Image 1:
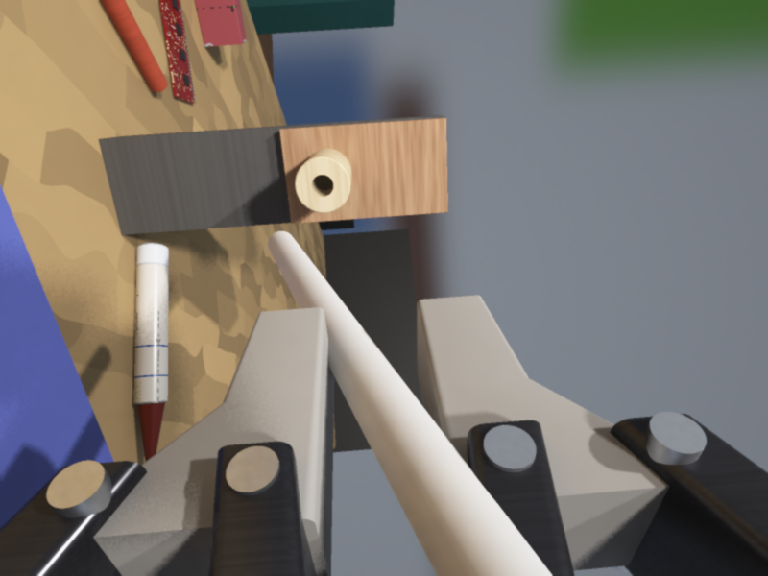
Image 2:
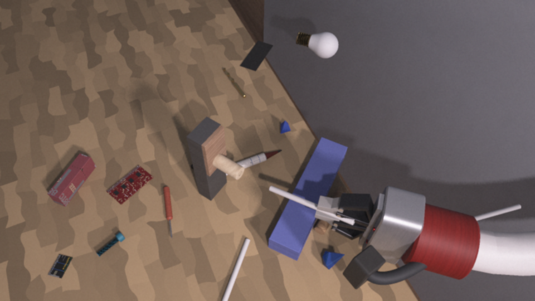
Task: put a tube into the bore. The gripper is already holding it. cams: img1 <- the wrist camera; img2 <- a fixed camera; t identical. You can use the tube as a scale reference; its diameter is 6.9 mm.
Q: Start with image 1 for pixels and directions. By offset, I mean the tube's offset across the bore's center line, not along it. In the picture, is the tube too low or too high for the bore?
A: It's too low in the picture.
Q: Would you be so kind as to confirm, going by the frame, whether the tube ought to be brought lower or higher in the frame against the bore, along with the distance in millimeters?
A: Higher, 9.3 mm
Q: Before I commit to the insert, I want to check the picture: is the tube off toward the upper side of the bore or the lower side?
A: It's off toward the lower side in the picture.
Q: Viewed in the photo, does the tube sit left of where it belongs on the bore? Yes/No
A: Yes
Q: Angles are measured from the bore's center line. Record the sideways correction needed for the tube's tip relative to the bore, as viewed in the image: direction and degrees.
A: Right, 16°
